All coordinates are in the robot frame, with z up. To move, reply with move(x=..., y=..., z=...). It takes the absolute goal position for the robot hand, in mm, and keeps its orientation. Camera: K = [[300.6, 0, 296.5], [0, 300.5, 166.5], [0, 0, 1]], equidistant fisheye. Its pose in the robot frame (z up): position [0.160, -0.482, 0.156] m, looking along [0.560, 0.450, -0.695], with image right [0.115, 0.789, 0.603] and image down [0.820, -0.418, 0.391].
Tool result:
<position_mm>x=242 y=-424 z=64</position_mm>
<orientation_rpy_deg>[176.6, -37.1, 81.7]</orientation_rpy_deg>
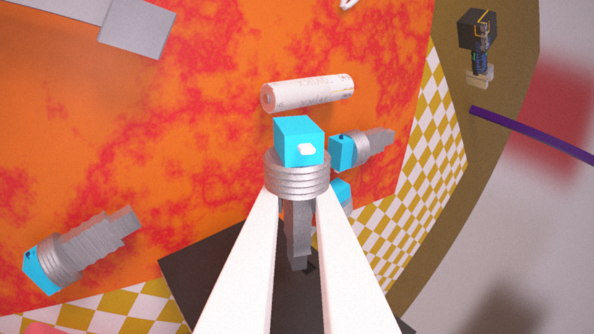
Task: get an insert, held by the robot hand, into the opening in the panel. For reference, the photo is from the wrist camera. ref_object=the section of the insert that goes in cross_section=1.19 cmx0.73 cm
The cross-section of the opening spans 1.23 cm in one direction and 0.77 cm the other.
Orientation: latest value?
[176.6, -37.1, 81.7]
